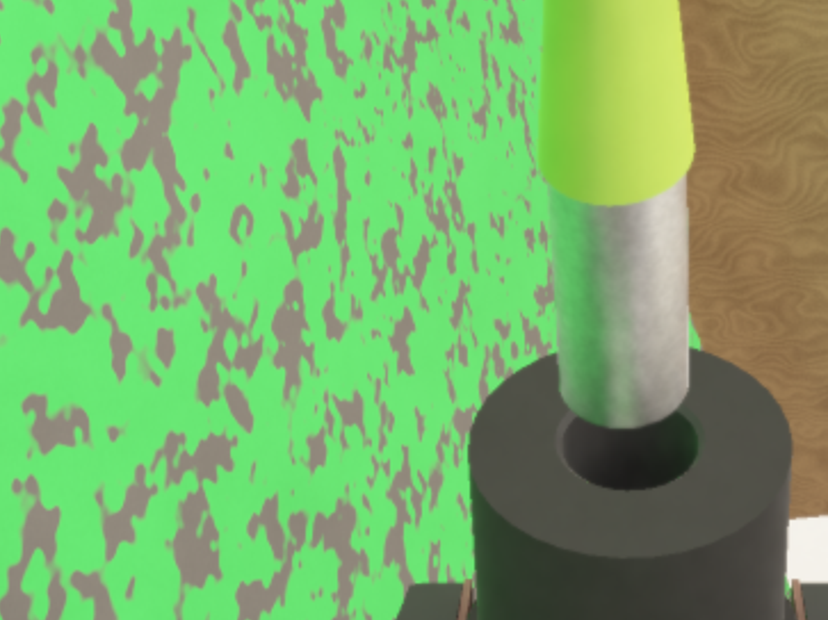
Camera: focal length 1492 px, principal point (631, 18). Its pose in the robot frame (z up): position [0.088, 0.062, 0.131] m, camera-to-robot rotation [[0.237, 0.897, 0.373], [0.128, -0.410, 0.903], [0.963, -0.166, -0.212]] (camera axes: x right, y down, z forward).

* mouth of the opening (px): (630, 437)
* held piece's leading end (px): (624, 386)
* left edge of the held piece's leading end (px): (559, 388)
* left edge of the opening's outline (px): (561, 438)
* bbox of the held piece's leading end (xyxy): [559, 345, 688, 430]
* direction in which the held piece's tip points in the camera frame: [0.03, 0.90, 0.44]
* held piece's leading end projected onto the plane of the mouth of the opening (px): (625, 480)
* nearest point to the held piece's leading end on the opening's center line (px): (629, 346)
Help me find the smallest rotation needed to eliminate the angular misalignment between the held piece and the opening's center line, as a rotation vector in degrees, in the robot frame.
[-1, 1, -2]
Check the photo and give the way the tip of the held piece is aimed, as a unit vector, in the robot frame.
[0.98, 0.04, -0.22]
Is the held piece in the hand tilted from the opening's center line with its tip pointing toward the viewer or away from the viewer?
away
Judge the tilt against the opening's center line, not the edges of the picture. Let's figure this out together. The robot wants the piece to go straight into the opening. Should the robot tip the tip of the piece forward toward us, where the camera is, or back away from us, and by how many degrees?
Forward toward us, 2.0 degrees.
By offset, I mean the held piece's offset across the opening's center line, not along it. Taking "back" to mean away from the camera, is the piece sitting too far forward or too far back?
too far forward
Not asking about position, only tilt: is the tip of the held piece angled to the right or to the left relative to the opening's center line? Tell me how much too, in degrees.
right, 1.2°
